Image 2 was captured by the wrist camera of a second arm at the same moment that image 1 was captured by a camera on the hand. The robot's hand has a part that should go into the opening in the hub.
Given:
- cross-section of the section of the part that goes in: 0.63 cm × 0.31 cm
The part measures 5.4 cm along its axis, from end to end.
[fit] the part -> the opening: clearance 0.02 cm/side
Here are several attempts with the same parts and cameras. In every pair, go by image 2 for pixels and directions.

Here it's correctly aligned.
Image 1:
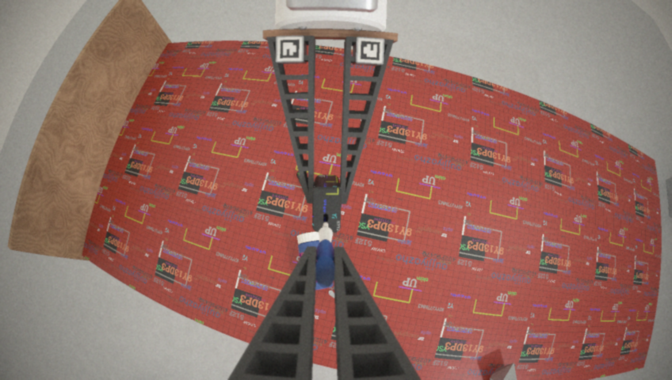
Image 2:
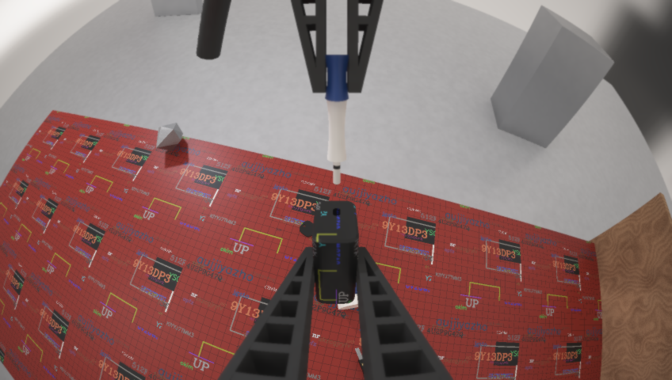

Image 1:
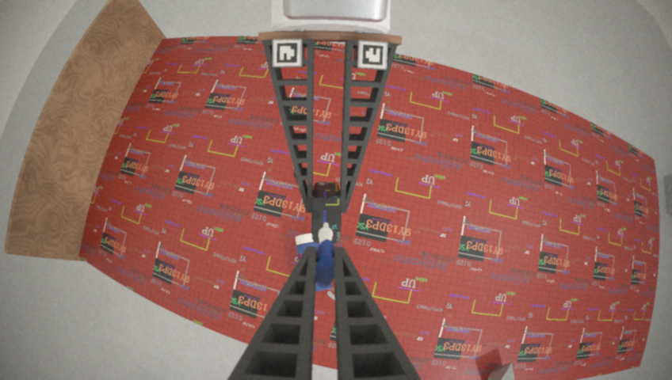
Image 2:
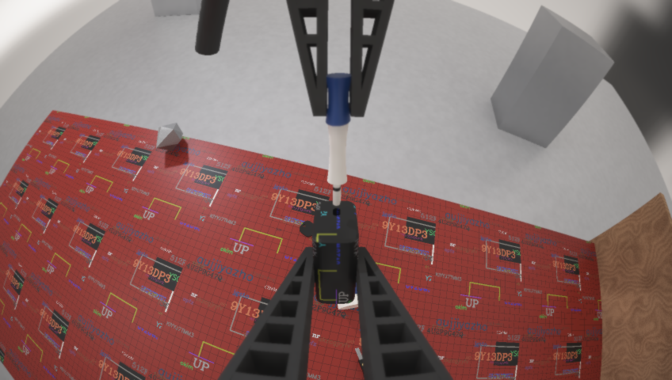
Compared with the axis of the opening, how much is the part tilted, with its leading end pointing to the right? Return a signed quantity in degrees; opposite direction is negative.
-1
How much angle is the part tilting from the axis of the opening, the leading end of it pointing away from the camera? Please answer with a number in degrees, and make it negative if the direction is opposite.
2
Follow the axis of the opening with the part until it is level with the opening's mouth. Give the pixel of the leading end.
(336, 218)
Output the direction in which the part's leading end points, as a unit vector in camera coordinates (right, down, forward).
[-0.01, 0.86, 0.51]

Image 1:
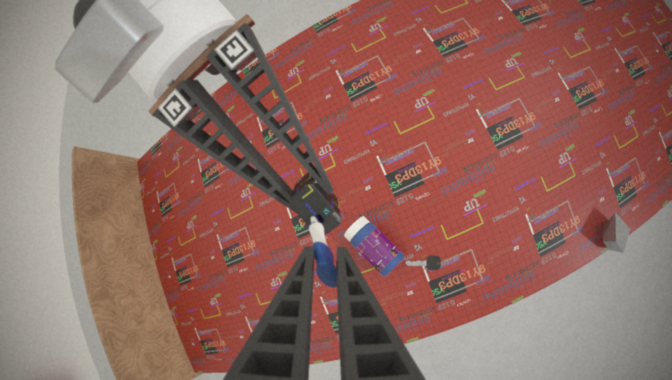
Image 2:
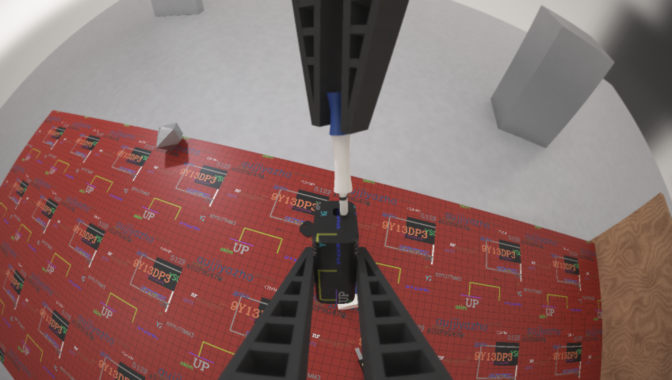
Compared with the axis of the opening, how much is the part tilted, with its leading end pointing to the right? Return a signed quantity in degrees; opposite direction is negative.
3
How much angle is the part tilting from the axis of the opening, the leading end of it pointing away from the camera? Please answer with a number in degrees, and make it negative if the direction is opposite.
-10
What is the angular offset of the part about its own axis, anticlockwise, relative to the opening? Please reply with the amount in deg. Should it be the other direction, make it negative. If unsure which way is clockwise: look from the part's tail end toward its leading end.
-11
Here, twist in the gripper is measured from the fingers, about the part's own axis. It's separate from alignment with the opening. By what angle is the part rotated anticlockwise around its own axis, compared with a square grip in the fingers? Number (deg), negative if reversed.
28
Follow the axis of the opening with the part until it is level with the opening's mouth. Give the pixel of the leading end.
(344, 213)
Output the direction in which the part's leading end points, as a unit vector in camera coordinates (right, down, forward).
[0.05, 0.94, 0.33]
